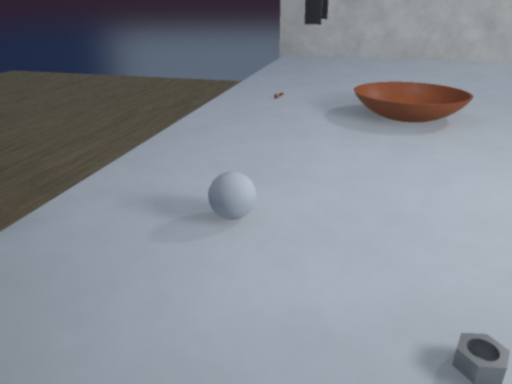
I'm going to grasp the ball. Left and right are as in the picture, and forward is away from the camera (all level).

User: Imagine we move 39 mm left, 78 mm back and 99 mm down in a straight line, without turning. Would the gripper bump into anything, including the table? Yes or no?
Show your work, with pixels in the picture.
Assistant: Path of the gripper's tip: (317, 21) to (265, 187)
Height above the table: 131 mm to 32 mm
Nothing is in the way.
Answer: No
